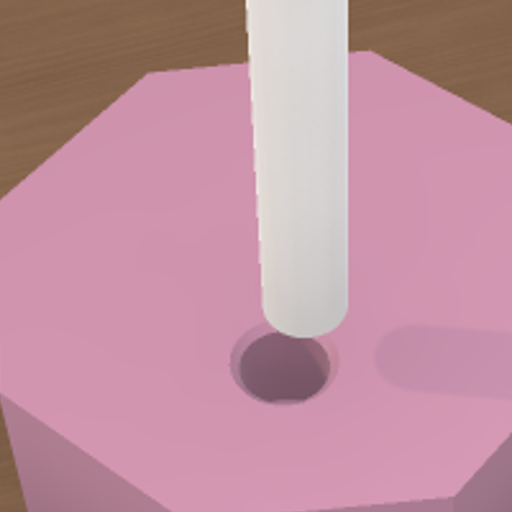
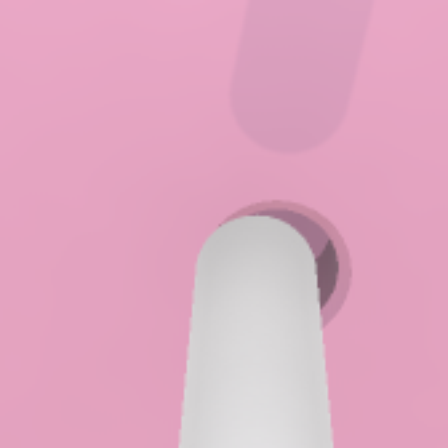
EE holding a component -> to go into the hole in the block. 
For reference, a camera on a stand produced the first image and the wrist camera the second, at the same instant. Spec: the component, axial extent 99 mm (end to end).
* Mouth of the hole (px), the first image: [284, 361]
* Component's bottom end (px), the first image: [305, 304]
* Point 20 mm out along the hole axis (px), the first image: [280, 276]
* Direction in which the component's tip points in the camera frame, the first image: [0.07, 0.59, 0.81]
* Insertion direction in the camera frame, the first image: [0.07, 0.59, 0.81]
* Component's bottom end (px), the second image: [256, 273]
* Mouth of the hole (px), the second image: [276, 273]
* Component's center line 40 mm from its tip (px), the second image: [256, 428]
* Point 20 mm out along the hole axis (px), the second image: [278, 338]
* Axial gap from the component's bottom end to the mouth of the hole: 10.4 mm
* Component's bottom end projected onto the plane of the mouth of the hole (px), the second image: [256, 242]
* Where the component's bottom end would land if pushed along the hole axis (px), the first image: [306, 347]
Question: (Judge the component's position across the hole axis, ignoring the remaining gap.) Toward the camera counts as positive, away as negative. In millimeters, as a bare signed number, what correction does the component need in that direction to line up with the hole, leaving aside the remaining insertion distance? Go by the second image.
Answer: -3.6
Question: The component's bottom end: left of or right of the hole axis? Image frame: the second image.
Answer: Left
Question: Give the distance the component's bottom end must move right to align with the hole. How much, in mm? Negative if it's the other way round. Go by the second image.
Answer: 2.2
